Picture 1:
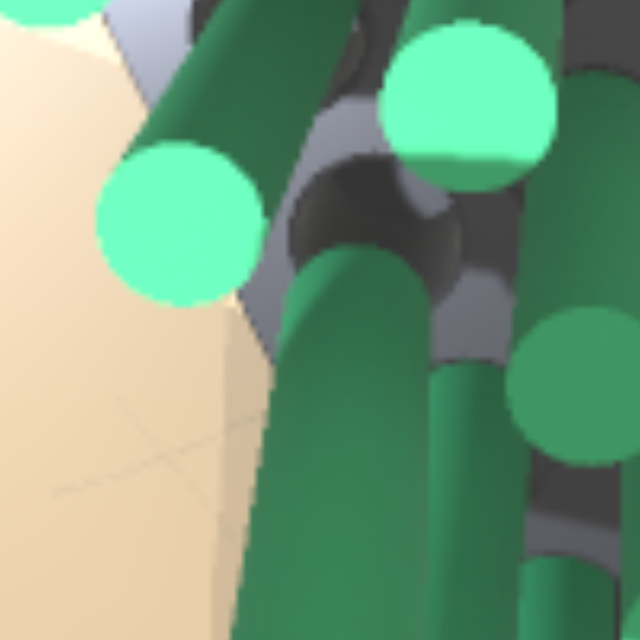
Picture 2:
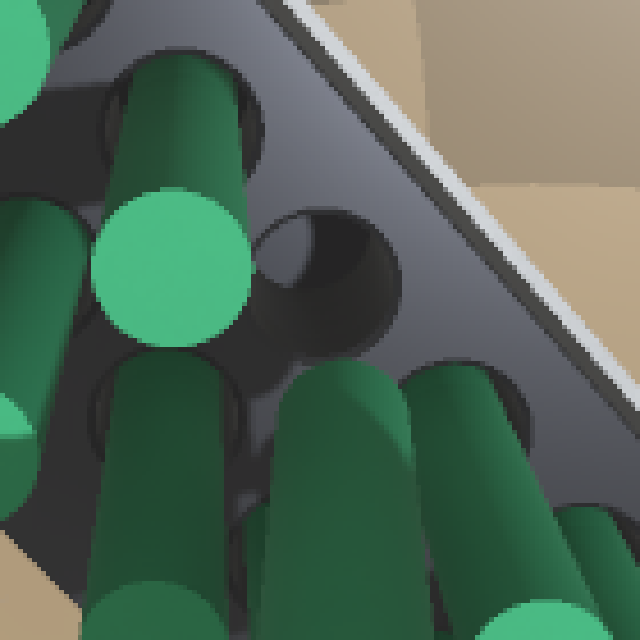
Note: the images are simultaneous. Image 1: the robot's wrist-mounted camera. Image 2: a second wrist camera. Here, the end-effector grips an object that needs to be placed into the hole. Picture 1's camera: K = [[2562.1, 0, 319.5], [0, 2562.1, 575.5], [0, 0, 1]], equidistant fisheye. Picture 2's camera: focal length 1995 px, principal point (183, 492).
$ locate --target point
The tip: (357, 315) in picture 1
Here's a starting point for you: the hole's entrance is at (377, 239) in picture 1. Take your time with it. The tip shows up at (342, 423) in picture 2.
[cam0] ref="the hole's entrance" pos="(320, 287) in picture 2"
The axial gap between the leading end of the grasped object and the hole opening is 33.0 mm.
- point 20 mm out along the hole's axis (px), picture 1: (358, 310)
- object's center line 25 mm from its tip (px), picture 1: (346, 436)
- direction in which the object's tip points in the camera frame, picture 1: [0.04, -0.45, 0.89]
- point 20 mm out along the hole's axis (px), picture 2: (332, 338)
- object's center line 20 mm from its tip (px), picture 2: (343, 499)
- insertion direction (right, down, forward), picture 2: [0.01, -0.34, 0.94]
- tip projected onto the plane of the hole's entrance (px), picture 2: (322, 327)
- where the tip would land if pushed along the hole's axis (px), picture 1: (389, 197)

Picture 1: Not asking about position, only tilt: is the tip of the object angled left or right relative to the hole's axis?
left

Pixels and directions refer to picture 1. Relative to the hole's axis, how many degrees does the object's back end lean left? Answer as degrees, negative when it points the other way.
-4

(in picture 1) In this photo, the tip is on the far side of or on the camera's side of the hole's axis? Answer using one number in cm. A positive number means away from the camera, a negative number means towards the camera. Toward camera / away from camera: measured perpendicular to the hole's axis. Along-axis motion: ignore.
-0.43

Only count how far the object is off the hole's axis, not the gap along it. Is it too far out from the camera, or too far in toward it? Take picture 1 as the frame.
Too far in toward the camera, 4.3 mm.
